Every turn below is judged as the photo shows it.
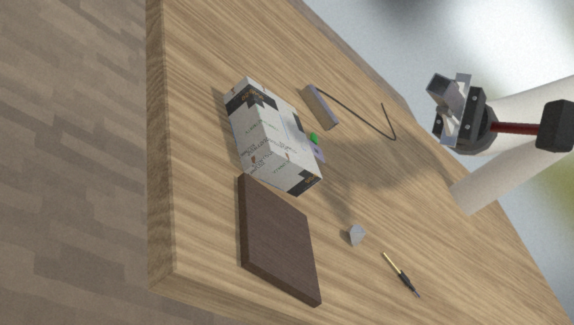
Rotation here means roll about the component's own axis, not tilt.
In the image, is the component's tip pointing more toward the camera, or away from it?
Toward
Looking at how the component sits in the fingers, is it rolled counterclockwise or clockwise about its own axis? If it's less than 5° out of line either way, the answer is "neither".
Clockwise
